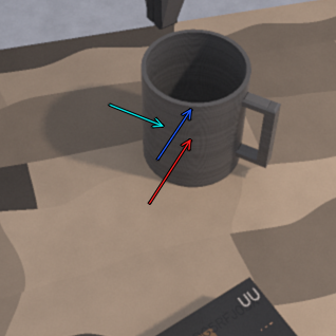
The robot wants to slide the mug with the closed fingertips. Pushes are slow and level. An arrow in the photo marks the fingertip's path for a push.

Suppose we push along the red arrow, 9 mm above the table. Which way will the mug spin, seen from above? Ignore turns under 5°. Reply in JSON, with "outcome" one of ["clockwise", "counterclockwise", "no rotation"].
{"outcome": "clockwise"}
